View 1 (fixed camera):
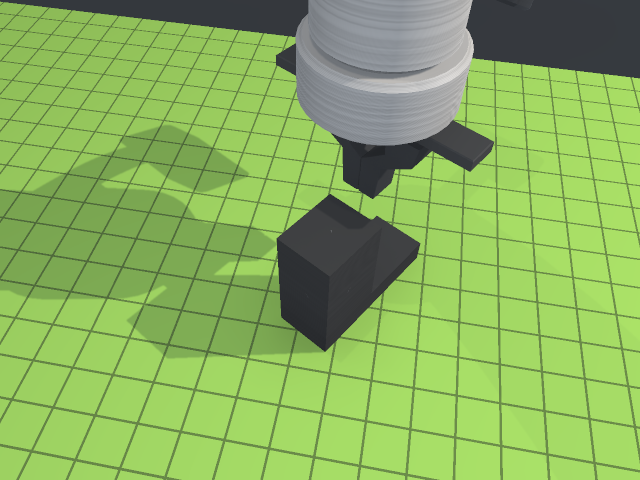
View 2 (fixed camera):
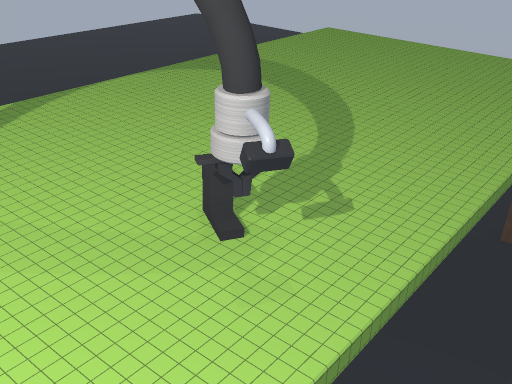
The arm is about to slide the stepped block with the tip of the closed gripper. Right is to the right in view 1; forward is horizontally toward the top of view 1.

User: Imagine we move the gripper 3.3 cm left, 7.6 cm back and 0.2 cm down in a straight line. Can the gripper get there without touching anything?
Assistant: No.
